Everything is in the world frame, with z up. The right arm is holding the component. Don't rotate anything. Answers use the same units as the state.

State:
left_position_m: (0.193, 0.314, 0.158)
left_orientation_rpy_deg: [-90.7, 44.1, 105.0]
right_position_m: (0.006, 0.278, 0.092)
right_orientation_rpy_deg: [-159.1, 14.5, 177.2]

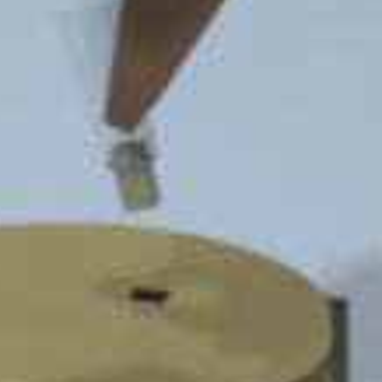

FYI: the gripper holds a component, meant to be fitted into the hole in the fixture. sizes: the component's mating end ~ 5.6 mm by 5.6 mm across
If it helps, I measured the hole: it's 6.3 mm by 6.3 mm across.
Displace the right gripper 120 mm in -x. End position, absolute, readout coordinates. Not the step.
(-0.114, 0.278, 0.092)
